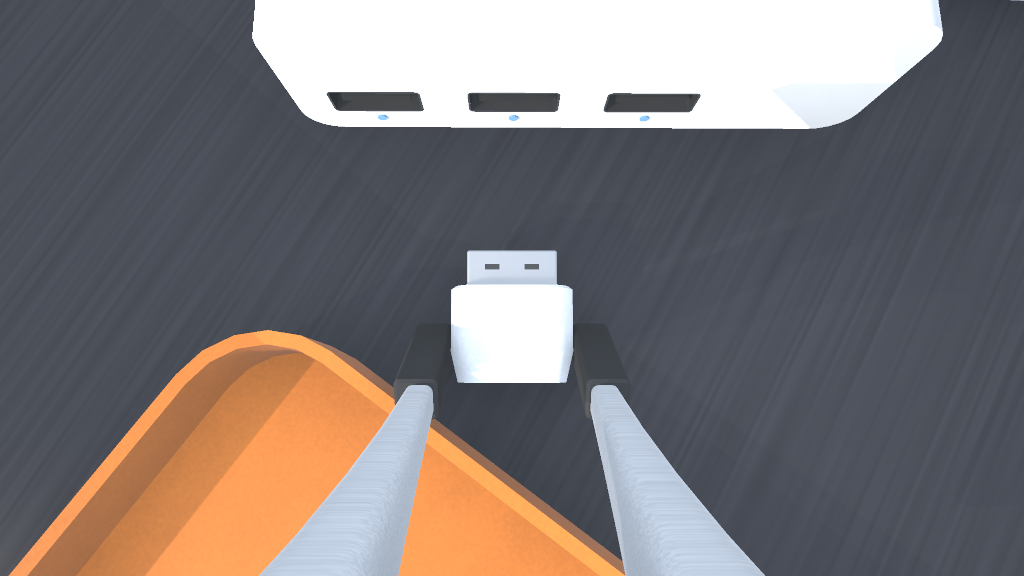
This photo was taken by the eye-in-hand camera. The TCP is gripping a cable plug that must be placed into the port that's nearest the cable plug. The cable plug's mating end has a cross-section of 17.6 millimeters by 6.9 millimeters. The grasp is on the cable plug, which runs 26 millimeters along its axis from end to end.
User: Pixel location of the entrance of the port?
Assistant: (513, 102)

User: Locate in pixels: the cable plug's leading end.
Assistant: (511, 253)

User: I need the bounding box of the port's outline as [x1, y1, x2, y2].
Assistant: [468, 93, 558, 111]

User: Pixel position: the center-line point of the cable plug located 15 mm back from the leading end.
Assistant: (511, 327)

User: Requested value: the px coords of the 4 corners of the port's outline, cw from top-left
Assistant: (468, 93), (558, 93), (556, 111), (471, 110)

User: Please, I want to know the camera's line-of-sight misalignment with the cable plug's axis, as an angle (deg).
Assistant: 80

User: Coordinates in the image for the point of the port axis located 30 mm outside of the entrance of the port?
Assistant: (513, 244)

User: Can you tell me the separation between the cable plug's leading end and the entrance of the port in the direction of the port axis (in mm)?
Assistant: 30.8

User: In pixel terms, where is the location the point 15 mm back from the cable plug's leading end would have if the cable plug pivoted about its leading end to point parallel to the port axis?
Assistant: (511, 327)

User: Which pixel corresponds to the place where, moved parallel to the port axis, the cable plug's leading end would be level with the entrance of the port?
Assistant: (512, 111)

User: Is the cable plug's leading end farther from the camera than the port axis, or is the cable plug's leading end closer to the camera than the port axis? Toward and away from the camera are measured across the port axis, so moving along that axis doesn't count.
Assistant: Farther

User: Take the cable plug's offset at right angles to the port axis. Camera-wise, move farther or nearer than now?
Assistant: Nearer

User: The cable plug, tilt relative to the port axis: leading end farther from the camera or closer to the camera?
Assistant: Closer

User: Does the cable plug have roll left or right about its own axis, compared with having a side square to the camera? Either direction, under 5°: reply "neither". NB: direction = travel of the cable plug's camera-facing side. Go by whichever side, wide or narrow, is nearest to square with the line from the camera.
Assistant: neither

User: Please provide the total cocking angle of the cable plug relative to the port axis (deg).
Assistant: 5
